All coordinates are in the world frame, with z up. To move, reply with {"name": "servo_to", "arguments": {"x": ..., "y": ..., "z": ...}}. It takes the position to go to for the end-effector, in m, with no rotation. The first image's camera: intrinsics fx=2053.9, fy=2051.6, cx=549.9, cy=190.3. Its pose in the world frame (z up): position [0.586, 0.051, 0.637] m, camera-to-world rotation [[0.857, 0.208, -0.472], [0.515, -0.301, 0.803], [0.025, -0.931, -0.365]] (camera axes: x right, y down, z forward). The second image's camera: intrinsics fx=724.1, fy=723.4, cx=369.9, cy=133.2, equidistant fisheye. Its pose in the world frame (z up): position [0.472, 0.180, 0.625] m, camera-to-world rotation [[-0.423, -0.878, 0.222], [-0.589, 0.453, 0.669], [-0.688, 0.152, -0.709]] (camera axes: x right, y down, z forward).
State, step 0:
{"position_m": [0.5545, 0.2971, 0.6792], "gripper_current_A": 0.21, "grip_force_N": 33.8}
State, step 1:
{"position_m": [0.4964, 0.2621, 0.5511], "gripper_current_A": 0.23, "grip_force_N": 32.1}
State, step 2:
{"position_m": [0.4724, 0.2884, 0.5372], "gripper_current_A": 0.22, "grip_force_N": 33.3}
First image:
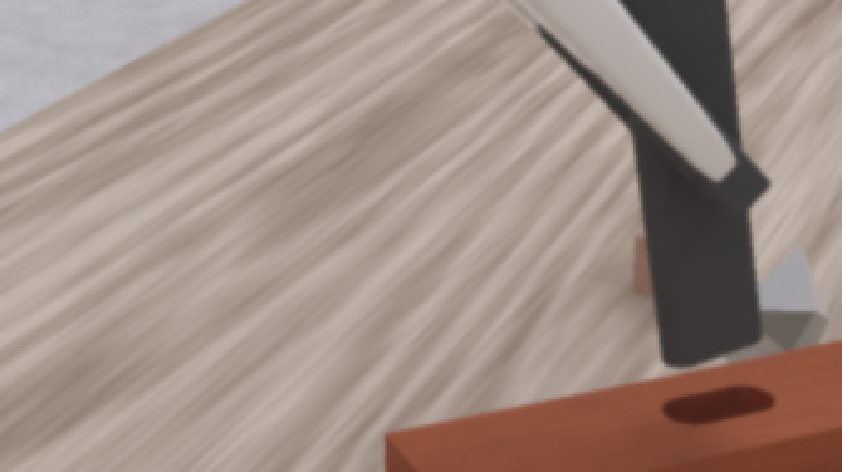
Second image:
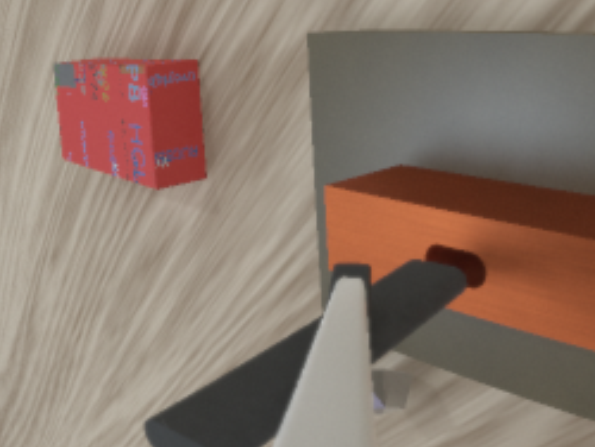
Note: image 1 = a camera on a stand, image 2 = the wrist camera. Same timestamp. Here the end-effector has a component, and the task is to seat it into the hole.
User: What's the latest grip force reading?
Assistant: 33.3 N
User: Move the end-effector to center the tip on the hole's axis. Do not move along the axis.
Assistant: {"name": "servo_to", "arguments": {"x": 0.4727, "y": 0.2911, "z": 0.5372}}
